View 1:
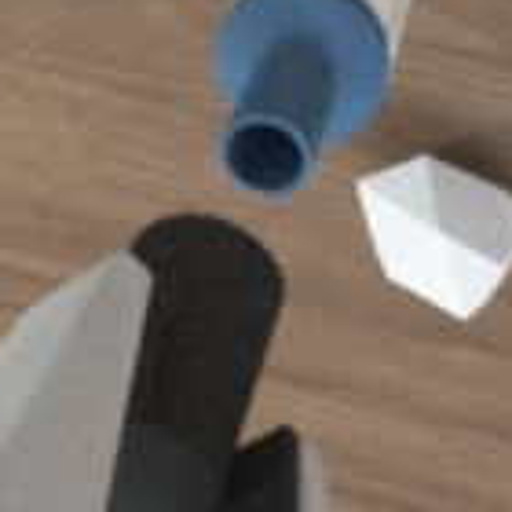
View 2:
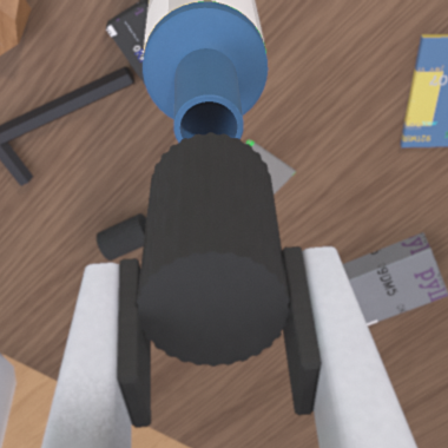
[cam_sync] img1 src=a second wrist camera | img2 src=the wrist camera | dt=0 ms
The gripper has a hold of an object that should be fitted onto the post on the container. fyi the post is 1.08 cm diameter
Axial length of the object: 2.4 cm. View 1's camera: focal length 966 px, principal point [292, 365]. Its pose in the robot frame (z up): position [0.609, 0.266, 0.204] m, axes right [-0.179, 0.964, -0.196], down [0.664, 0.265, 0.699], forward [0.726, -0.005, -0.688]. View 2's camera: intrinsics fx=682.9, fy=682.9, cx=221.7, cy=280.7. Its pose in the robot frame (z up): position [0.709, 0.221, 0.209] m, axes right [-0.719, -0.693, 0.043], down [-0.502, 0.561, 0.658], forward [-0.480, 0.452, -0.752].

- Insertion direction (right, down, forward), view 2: [-0.04, -0.66, 0.75]
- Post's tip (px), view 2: [208, 128]
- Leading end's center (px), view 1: [207, 276]
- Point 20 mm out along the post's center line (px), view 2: [213, 202]
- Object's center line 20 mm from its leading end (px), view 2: [212, 286]
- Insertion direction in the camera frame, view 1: [0.20, -0.70, 0.69]
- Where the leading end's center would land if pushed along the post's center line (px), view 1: [251, 166]

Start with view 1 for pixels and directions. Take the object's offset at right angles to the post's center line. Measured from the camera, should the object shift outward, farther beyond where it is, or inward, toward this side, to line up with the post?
Inward

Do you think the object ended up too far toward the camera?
No
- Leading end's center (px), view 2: [211, 187]

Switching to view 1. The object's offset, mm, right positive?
-1.0 mm

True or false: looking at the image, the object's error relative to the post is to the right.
False
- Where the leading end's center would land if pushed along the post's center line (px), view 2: [207, 116]
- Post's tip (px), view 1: [265, 158]
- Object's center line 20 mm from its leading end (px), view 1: [142, 434]

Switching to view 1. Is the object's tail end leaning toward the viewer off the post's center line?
No

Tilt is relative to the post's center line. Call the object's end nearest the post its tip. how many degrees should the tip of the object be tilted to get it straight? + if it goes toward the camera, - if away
-2.3°

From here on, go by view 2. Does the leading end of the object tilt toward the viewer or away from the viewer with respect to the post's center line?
Away

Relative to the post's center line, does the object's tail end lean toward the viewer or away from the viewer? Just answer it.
Toward

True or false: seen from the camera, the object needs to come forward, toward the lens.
False

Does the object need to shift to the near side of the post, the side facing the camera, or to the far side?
far
